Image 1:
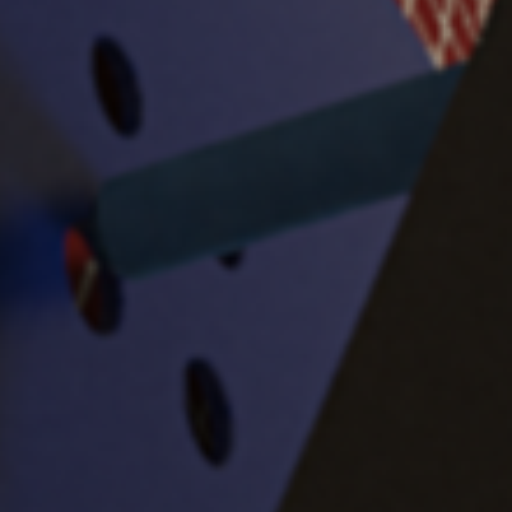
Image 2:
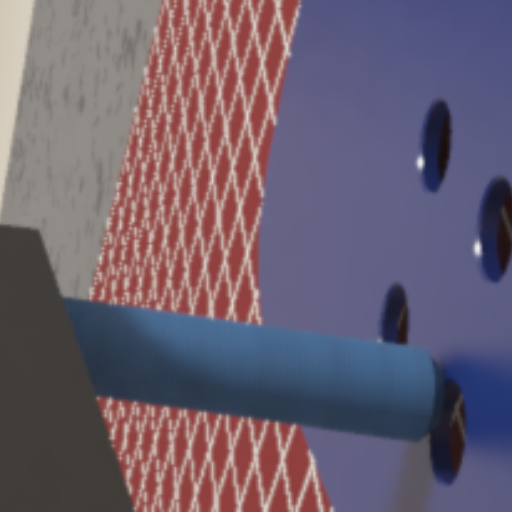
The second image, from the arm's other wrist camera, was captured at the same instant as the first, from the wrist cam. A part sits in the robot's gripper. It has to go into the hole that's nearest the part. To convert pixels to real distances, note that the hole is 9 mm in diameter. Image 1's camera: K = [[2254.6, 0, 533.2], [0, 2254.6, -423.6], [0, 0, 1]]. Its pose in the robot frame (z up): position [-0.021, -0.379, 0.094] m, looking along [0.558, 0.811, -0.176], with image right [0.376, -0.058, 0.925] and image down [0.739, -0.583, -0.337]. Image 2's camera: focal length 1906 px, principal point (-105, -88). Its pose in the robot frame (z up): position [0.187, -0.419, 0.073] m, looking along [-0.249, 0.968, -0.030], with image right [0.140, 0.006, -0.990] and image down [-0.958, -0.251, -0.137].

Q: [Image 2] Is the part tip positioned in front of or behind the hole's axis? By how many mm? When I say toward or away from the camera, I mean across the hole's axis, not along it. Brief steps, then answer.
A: Image 2: leading end at (433, 397), hole at (447, 432)
Image 1: leading end at (108, 234), hole at (95, 277)
Let g be the gap along the axis, d the offset away from image 2's camera, and s the offset downward in image 2
s ≈ -2.9 mm
In image 2 it looks 1.4 mm out along the axis: 0.94 g + 0.33 d = 1.4
In image 1 it looks -2.9 mm across the axis (down is positive): -0.97 d - 0.26 s = -2.9
Solving: g = 0.2 mm, d = 3.8 mm
Final answer: 3.8 mm behind
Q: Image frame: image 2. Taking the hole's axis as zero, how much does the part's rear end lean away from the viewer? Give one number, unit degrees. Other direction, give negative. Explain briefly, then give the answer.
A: If it were straight, the part would be seen about 71° from end-on
It's seen about 72° from end-on
Its rear end leans 72 - 71 = 1° away from the viewer, so its leading end points toward the viewer
Final answer: 1
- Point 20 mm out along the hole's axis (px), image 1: (325, 203)
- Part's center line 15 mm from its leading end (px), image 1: (276, 178)
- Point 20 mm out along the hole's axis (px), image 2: (228, 403)
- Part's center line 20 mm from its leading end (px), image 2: (219, 366)
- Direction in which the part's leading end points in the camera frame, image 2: [0.99, 0.14, 0.02]
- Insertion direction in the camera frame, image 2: [0.99, 0.14, 0.03]
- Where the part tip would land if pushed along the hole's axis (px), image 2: (435, 397)
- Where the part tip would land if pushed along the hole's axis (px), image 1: (106, 234)
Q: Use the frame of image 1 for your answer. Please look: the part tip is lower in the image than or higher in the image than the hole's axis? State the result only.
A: Higher
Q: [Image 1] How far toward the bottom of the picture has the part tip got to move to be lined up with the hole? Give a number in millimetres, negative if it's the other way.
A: 2.9
